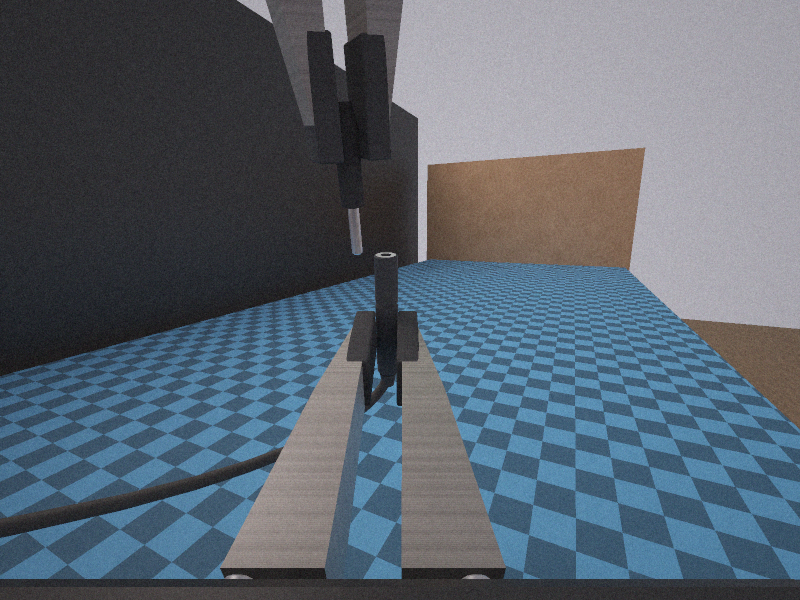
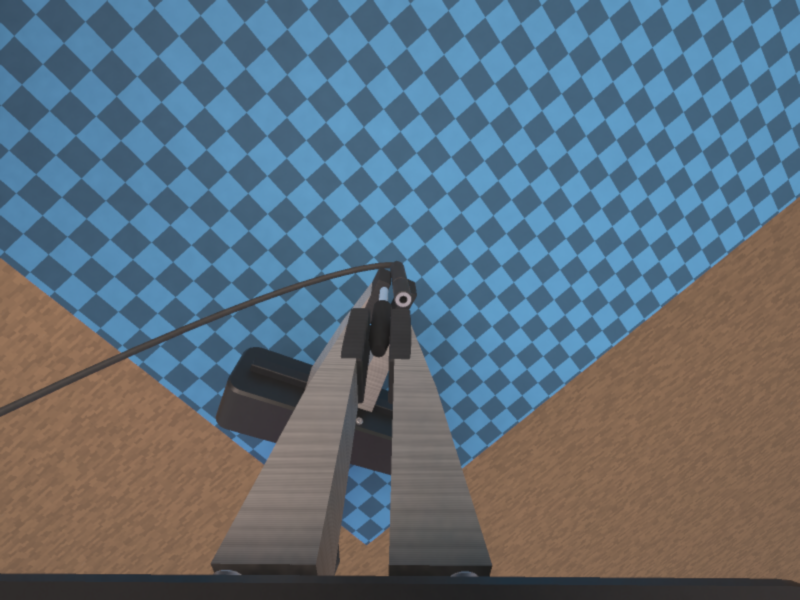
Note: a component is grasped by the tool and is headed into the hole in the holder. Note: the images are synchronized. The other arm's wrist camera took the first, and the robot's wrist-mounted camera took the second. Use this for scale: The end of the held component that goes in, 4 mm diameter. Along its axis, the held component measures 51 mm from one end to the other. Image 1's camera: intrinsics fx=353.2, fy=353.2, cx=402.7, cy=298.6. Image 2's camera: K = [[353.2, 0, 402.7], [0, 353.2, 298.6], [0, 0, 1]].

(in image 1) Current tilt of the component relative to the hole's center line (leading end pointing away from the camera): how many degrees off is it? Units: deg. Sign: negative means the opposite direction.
5

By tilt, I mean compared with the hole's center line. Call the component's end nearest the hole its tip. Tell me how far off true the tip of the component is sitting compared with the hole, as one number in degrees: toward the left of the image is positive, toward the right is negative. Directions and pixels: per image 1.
-2°

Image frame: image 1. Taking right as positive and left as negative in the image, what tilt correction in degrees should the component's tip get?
-2°

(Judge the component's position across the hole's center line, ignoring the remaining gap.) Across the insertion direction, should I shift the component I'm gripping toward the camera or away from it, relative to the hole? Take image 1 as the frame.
I should shift it toward the camera.

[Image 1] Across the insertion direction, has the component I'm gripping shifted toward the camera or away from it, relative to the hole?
It has shifted away from the camera.
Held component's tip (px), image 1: (357, 253)
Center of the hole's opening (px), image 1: (385, 254)
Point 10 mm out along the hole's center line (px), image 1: (385, 228)
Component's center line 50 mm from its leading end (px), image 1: (343, 103)
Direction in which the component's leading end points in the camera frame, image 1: [0.03, 0.89, 0.46]
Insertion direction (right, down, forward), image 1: [0.00, 0.93, 0.37]
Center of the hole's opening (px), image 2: (403, 299)
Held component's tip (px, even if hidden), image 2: (384, 290)
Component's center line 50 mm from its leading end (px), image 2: (378, 350)
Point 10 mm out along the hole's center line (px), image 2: (404, 307)
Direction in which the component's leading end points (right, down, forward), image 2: [-0.01, -0.46, 0.89]
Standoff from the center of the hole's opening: 0.2 mm
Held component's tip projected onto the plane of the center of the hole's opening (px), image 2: (384, 290)
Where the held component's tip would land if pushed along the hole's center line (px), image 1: (357, 254)

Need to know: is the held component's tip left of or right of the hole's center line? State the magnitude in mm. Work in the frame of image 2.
Left, 8.7 mm

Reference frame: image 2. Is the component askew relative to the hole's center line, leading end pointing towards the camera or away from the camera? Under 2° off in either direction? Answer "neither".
Towards

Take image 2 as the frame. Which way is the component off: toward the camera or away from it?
Toward the camera, 6.5 mm.

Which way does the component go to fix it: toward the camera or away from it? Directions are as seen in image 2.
Away from the camera, 6.5 mm.
